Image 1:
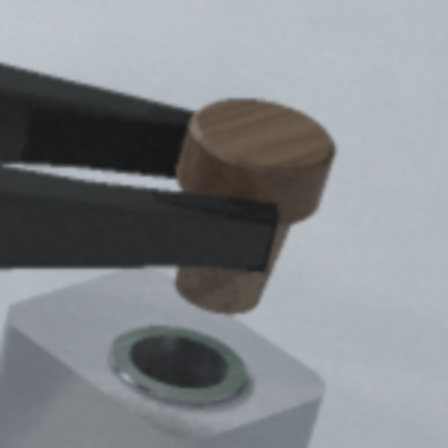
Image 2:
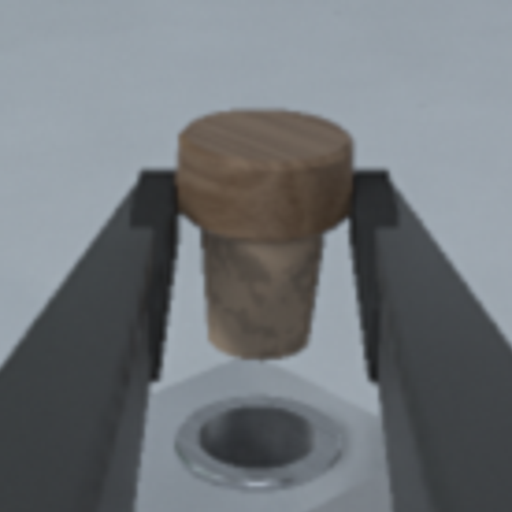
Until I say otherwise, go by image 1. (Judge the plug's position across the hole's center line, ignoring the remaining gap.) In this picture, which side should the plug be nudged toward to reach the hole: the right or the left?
It should be nudged toward the left.
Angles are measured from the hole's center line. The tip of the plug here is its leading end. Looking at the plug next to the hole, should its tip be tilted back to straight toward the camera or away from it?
Its tip should be tilted back toward the camera.
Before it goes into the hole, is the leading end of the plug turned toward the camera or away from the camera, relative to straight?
away
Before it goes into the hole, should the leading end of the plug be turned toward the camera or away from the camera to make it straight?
toward
